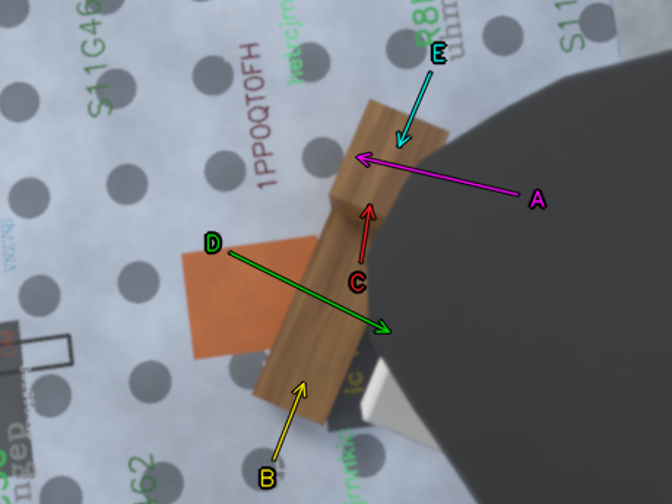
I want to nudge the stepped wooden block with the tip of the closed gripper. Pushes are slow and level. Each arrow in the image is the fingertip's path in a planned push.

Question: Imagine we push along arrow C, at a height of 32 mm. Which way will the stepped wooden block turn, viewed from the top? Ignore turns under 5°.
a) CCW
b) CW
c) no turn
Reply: c
